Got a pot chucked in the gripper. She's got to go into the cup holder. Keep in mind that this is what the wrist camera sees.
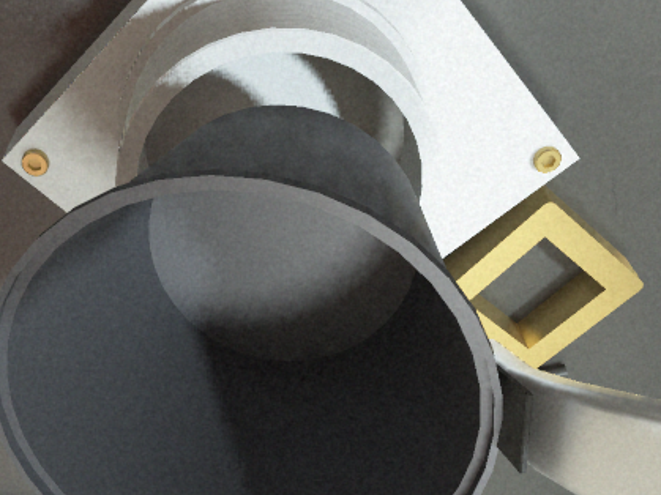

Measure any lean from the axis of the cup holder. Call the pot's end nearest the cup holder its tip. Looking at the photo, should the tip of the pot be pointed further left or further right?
It should be pointed further left.
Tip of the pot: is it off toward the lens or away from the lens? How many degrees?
Away from the lens, 6.7°
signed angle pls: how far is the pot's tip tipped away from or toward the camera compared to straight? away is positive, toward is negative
+6.7°
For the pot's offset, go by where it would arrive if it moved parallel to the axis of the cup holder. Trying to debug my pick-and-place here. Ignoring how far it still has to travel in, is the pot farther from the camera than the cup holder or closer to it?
Farther
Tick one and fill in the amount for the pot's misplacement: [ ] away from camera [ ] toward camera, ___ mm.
Away from camera, 4.3 mm
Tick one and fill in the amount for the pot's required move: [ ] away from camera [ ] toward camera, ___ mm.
Toward camera, 4.3 mm
